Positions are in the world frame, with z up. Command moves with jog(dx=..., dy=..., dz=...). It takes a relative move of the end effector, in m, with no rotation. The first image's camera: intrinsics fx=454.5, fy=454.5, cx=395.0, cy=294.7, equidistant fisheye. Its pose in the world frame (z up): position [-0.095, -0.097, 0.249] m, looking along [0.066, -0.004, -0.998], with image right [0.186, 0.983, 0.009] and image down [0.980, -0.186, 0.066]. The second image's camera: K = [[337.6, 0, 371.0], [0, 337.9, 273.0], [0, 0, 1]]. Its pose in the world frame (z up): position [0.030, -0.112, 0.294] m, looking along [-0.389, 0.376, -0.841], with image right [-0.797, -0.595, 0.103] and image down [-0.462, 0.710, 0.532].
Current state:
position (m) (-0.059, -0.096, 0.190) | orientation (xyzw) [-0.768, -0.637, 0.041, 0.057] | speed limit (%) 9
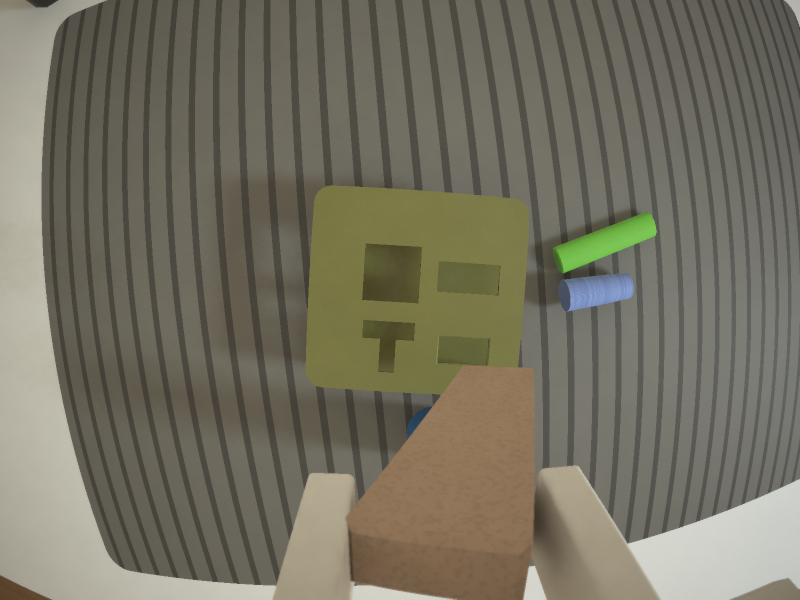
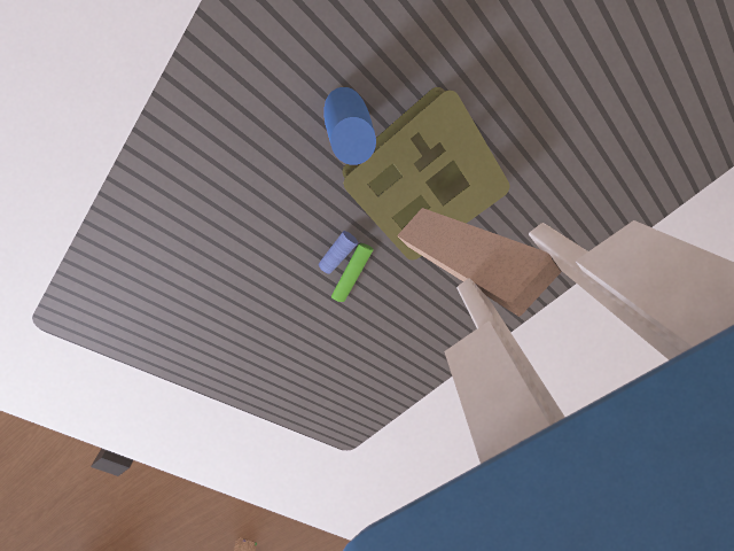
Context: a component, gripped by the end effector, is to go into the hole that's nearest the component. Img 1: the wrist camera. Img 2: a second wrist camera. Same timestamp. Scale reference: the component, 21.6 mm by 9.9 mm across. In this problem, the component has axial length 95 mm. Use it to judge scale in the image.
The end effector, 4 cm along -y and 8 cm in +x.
jog(dx=0.080, dy=-0.040, dz=0.000)
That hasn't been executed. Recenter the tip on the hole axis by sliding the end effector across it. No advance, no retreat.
jog(dx=0.006, dy=0.001, dz=0.000)
